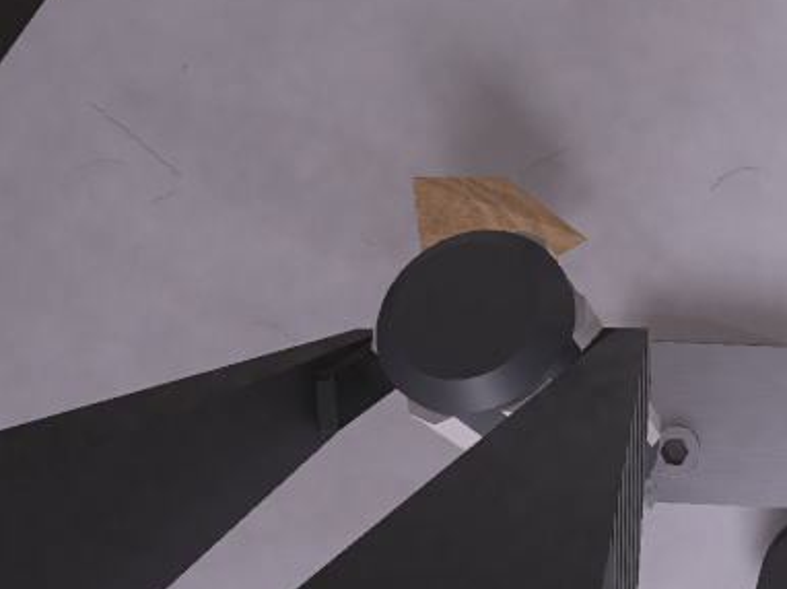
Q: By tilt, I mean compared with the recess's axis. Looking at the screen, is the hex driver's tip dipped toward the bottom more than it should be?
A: Yes
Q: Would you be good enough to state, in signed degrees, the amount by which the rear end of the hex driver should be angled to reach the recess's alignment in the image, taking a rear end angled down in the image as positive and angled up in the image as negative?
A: +20°
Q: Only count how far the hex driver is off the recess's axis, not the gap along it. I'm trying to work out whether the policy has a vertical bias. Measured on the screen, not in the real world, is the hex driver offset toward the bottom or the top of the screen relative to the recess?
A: Bottom
